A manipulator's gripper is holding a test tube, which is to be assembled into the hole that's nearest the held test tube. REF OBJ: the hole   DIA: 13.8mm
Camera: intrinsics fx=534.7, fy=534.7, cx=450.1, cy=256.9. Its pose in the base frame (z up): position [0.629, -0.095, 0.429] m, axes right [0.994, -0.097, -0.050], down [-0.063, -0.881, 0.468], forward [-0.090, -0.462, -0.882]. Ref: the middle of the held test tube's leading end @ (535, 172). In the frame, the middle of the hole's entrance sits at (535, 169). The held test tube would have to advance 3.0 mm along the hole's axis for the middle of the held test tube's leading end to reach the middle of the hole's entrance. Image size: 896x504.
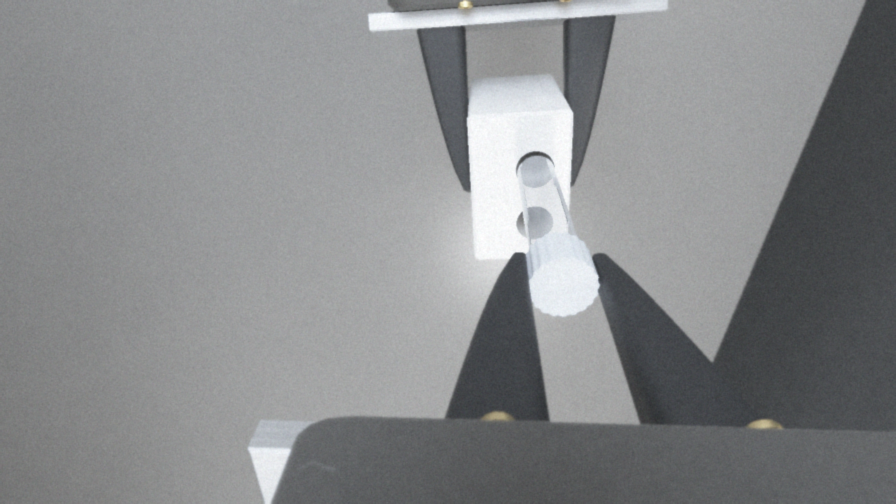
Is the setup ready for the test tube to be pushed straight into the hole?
Yes. It's lined up and straight, so slide it straight in.

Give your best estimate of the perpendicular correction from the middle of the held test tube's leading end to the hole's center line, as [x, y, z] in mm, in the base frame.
[0.0, 0.0, 0.0]

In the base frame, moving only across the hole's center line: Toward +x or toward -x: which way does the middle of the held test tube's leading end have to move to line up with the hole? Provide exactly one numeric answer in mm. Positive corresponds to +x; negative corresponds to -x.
0

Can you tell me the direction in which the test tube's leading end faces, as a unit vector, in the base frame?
[0.00, 0.04, -1.00]
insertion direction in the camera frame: [0.05, -0.50, 0.86]
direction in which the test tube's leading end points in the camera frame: [0.05, -0.50, 0.86]
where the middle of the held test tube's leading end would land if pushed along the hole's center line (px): (535, 169)
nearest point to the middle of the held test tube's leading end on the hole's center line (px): (535, 172)
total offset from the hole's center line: 0 mm
